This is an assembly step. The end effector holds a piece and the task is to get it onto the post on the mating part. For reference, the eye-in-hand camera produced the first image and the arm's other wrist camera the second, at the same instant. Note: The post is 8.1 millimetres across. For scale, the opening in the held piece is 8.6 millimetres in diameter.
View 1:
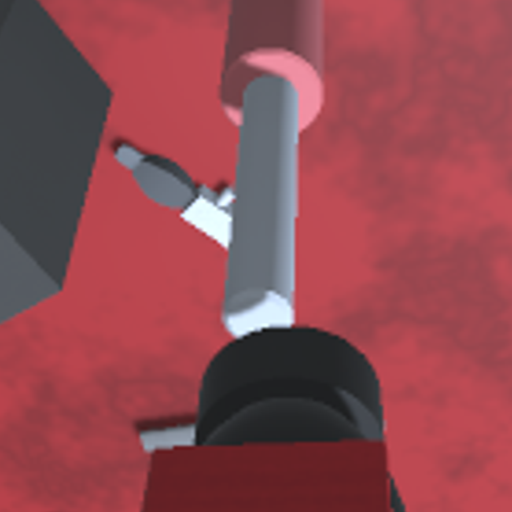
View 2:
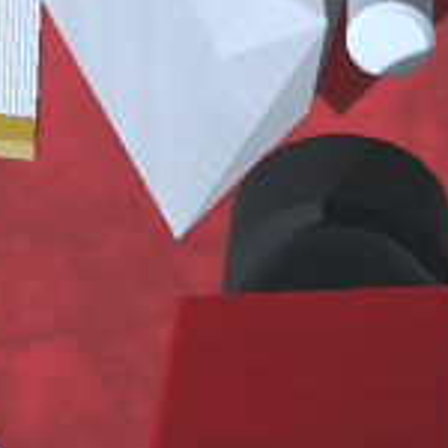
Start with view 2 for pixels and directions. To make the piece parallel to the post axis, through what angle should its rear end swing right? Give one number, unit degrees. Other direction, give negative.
0
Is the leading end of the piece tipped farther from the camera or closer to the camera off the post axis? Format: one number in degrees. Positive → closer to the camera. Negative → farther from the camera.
+3
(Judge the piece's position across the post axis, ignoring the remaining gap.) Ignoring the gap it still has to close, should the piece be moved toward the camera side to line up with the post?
Yes
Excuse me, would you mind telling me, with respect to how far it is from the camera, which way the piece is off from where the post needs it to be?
Too far from the camera
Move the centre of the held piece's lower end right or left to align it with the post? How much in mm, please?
4.1 mm right
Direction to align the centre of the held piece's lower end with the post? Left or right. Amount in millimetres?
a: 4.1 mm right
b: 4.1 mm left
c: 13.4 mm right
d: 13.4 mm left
a
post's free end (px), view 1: (257, 320)
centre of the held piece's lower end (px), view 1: (290, 395)
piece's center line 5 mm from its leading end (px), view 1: (289, 427)
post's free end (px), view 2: (390, 44)
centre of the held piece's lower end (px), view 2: (341, 219)
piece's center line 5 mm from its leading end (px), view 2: (340, 261)
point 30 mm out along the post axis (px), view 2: (392, 257)
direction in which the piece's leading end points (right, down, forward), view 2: [0.01, -0.46, 0.89]
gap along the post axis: 18.5 mm
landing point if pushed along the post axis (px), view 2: (346, 94)
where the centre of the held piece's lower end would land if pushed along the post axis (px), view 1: (293, 283)
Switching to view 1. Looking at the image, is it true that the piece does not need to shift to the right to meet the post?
Yes
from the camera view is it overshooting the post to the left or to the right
to the right
